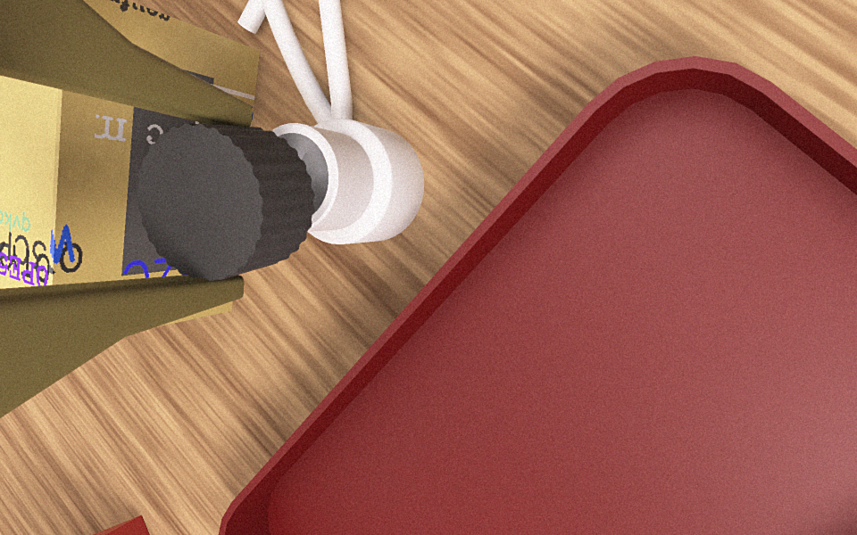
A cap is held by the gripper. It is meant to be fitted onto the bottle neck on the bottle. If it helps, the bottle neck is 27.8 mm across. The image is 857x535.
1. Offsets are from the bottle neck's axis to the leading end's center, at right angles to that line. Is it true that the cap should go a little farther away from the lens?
No
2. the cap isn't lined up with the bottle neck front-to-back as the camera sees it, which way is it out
back, away from the camera
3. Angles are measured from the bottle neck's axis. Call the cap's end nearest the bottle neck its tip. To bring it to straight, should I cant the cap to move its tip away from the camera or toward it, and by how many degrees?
Tip toward the camera, 3.2°
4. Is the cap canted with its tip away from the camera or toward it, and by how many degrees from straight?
Tip away from the camera, 3.2°
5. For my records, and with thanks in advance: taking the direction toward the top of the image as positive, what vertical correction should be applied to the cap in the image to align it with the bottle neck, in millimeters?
+5.5 mm
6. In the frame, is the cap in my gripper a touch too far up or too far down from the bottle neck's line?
down
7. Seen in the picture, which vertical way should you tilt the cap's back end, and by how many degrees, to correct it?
Up, 5.3°
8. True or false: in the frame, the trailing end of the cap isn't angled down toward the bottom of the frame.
False
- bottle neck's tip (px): (291,177)
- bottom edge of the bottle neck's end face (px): (289,229)
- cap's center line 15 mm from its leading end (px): (213,202)
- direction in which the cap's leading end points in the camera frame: [0.36, -0.19, 0.91]
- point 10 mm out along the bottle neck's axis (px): (265,175)
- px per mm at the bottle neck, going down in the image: 3.9
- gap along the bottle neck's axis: 0.85 cm
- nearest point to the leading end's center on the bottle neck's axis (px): (269,176)
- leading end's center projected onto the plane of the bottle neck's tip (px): (277,198)
